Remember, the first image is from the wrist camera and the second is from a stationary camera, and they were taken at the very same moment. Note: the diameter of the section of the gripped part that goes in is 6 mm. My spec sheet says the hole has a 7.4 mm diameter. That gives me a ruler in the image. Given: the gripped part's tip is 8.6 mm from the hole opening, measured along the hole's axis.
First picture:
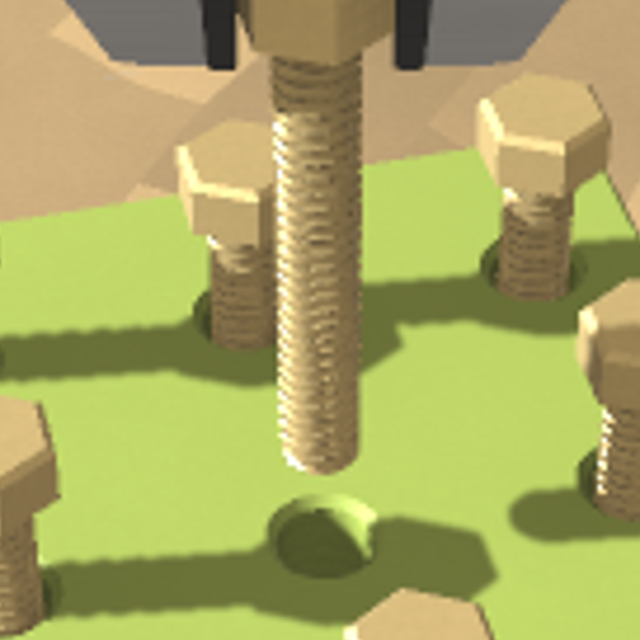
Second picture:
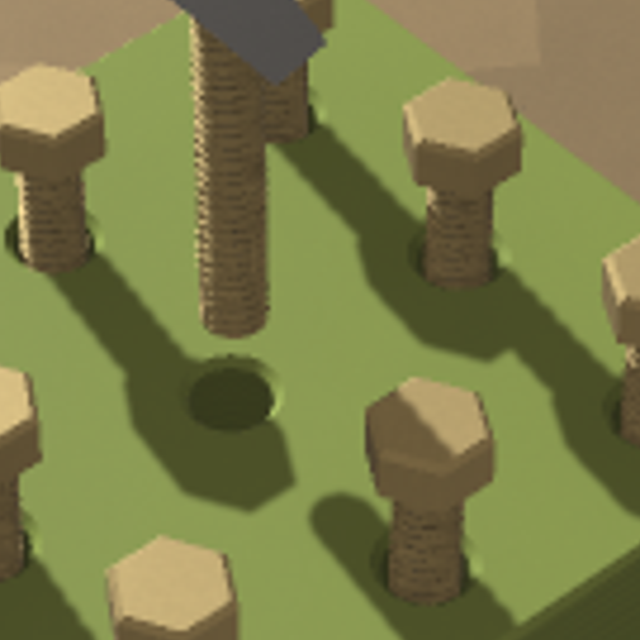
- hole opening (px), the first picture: (324, 535)
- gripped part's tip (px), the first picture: (321, 449)
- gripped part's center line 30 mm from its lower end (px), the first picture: (317, 121)
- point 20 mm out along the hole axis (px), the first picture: (325, 338)
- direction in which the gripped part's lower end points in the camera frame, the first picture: [0.01, 0.70, 0.72]
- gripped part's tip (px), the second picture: (234, 316)
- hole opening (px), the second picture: (231, 392)
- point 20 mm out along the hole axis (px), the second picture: (228, 220)
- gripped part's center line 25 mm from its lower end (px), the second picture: (229, 89)
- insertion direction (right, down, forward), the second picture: [0.04, 0.78, 0.62]
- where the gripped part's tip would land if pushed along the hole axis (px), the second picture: (235, 388)
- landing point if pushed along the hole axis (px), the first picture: (320, 530)
